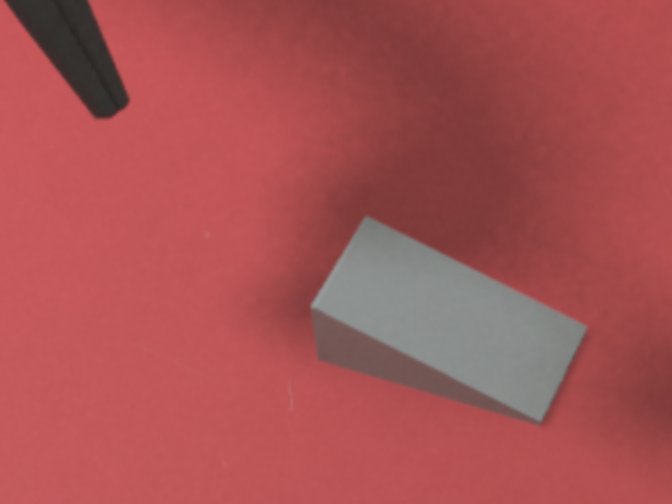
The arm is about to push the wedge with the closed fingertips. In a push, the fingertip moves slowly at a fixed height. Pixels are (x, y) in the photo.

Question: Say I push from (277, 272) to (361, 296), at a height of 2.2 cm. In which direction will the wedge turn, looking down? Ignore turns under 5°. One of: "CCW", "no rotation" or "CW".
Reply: no rotation
